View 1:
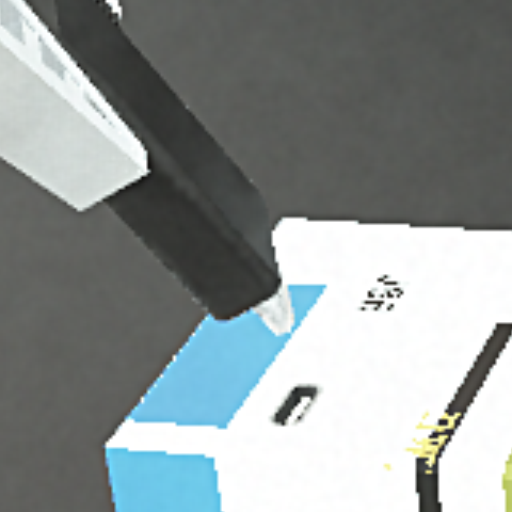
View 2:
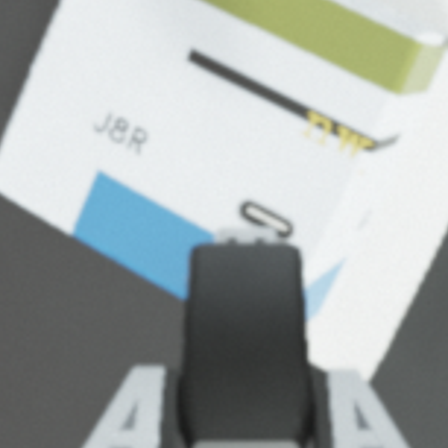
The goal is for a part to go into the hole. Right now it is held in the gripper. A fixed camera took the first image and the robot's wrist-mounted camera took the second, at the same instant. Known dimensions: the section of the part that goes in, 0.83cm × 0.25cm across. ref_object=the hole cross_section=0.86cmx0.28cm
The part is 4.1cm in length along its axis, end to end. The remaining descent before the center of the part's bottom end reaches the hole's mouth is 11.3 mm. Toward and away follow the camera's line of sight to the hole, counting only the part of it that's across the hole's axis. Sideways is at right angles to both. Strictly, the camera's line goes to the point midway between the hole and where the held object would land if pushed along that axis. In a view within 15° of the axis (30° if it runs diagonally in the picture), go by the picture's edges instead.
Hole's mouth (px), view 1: (296, 404)
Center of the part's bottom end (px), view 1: (280, 304)
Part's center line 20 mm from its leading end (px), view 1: (165, 174)
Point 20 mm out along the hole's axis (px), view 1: (272, 218)
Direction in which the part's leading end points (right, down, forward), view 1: [0.43, 0.43, 0.79]
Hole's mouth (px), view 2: (265, 219)
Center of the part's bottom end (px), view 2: (245, 232)
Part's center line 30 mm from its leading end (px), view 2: (245, 388)
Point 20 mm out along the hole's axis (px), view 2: (220, 239)
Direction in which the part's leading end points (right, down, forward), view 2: [0.00, -0.43, 0.90]
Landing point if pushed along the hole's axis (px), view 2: (270, 222)
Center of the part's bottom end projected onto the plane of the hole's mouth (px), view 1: (294, 408)
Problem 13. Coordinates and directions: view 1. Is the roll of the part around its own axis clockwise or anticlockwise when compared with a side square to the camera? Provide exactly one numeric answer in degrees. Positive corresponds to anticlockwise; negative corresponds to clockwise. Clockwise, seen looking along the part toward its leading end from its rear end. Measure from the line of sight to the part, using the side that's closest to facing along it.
-20
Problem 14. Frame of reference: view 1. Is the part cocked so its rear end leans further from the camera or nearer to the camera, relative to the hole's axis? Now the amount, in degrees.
Nearer, 19°
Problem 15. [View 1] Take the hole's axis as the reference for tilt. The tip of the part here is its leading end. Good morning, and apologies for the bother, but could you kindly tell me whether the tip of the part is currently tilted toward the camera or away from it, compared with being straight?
Away
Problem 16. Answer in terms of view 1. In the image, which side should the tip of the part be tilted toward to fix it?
Left
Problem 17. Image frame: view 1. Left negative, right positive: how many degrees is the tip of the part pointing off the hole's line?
27°
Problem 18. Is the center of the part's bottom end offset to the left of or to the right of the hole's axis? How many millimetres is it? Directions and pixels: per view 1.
Left, 0.3 mm
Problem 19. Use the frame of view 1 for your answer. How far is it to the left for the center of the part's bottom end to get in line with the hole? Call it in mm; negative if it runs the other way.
-0.3
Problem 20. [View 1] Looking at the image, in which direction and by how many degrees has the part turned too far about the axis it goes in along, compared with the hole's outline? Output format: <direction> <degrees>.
counterclockwise 21
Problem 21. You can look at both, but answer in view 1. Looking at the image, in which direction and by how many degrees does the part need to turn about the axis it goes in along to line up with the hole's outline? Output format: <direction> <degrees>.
clockwise 21
